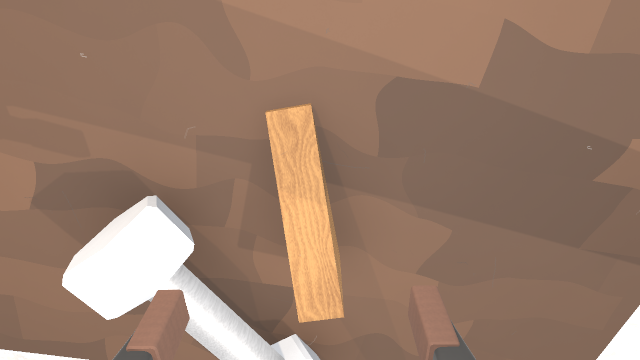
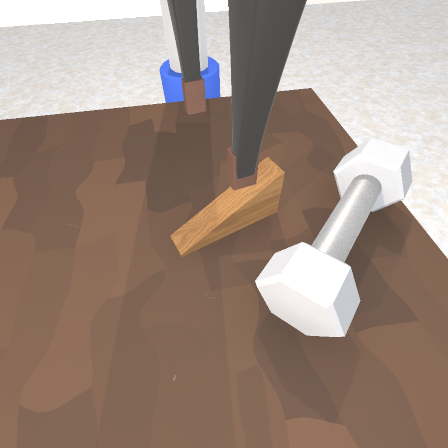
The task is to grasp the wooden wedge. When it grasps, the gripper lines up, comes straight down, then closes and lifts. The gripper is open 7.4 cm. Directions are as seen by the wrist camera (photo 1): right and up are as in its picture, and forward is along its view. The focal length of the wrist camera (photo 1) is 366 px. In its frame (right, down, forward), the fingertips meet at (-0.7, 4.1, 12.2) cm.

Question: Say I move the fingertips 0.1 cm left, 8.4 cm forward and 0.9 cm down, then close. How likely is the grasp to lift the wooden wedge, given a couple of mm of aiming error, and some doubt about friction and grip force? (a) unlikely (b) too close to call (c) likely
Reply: c

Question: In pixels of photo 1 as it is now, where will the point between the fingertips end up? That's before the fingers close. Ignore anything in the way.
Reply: (305, 269)

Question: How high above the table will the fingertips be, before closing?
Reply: 1.6 cm

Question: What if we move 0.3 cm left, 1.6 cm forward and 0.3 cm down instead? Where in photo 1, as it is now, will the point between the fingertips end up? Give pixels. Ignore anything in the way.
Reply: (291, 295)

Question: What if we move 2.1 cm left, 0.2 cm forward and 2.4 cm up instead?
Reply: (235, 229)

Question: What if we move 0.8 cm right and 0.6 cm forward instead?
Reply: (321, 296)

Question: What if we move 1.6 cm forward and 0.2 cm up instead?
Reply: (300, 281)

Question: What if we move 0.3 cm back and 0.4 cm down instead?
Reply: (296, 319)

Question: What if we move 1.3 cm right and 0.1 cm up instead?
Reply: (335, 299)

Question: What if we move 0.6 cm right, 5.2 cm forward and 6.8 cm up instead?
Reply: (317, 123)
